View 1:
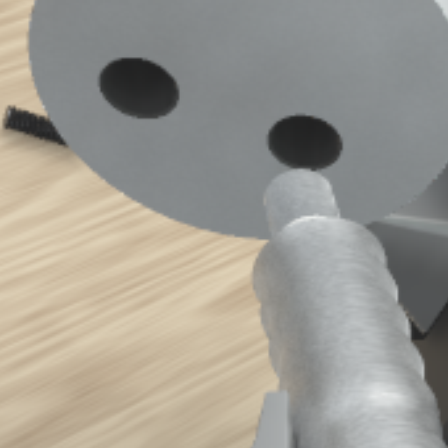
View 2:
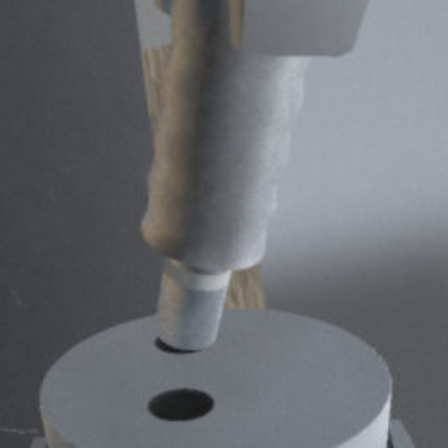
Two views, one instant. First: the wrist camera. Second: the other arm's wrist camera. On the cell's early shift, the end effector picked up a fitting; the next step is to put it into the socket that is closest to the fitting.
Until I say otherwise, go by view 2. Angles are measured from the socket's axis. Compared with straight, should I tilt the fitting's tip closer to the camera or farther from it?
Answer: Closer to the camera.
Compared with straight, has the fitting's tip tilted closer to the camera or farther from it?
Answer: Farther from the camera.
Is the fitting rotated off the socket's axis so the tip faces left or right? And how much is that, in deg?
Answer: 12.5° left
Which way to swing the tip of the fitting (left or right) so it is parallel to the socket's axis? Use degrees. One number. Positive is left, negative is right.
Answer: -12.5
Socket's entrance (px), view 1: (304, 143)
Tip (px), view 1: (297, 196)
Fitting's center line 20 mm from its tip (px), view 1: (328, 301)
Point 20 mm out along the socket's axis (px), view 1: (293, 259)
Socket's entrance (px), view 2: (181, 404)
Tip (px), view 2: (185, 332)
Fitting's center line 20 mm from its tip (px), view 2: (211, 198)
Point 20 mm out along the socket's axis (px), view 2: (170, 271)
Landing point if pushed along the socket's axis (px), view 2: (190, 402)
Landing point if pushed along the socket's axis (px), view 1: (303, 134)
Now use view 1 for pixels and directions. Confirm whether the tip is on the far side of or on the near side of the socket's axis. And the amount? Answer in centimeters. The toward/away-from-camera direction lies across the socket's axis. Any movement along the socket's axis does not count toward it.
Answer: 0.1 cm to the near side
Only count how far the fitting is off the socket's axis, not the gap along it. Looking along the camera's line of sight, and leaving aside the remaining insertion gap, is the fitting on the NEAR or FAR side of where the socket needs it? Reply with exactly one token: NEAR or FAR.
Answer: NEAR
